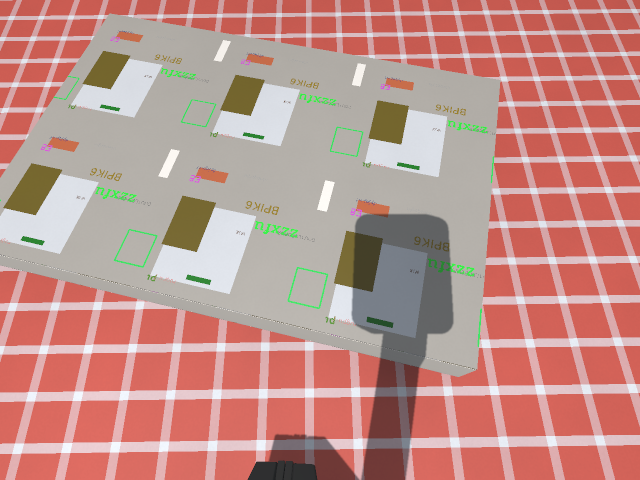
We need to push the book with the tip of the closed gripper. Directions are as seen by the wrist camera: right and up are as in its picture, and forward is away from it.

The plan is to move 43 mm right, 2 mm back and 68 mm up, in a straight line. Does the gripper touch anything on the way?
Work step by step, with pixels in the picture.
Path of the gripper's tip: (285, 474) to (420, 260)
Height above the table: 17 mm to 47 mm
Nothing is in the way.
Answer: No
